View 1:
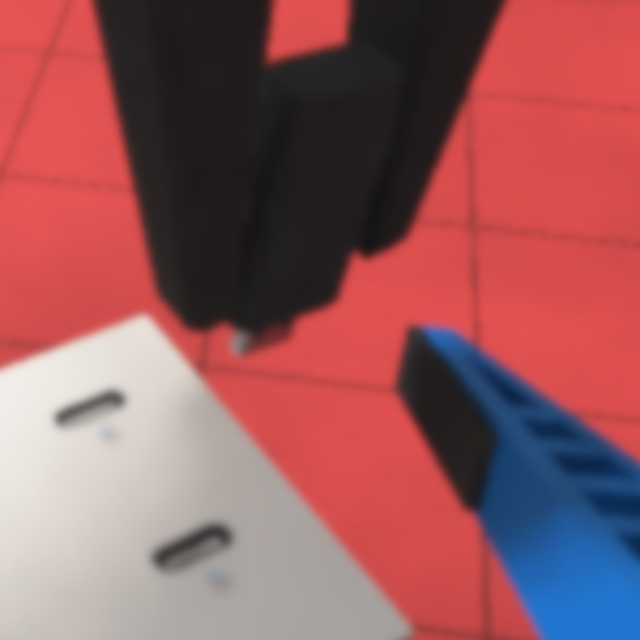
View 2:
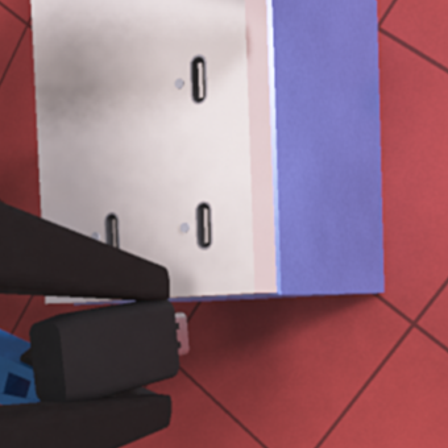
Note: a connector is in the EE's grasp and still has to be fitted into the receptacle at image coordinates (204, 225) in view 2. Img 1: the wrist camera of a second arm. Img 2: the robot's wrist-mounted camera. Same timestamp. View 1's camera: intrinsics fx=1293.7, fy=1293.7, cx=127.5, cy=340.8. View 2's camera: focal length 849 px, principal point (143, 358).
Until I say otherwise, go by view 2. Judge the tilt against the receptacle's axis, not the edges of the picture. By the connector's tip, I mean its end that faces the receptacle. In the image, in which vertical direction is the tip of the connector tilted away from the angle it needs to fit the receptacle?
Up
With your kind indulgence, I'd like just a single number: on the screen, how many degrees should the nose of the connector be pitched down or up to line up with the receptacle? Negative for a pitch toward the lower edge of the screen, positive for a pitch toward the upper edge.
-5°
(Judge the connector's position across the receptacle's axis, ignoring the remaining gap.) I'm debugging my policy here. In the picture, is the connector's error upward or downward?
Downward
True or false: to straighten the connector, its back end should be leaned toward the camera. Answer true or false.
true
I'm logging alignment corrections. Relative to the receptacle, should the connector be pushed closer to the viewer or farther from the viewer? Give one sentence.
It should be pushed closer to the viewer.
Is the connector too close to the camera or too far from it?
Too far
